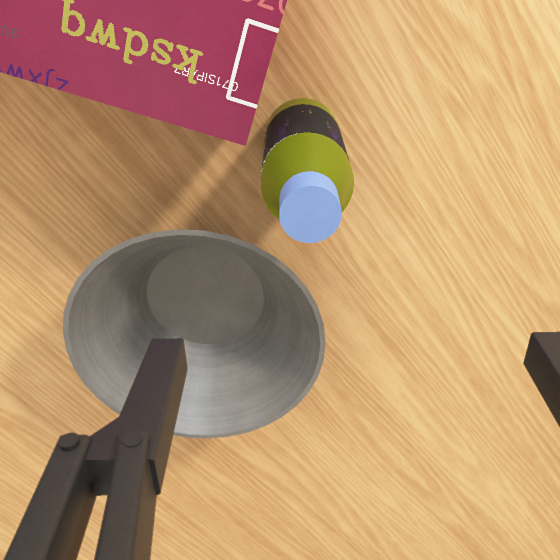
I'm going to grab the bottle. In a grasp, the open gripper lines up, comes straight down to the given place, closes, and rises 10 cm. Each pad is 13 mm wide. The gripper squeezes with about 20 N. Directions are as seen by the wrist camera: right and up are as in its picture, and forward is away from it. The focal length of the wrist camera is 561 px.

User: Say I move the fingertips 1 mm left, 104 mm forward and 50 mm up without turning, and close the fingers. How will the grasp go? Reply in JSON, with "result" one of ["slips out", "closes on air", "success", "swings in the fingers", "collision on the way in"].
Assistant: {"result": "slips out"}

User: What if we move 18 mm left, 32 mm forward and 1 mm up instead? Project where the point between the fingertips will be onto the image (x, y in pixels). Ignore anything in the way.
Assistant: (294, 338)

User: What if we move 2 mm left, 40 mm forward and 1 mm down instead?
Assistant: (336, 342)

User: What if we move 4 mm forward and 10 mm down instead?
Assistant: (353, 381)

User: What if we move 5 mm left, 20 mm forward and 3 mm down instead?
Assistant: (333, 352)

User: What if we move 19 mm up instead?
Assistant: (355, 289)

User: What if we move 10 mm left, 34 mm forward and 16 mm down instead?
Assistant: (315, 383)
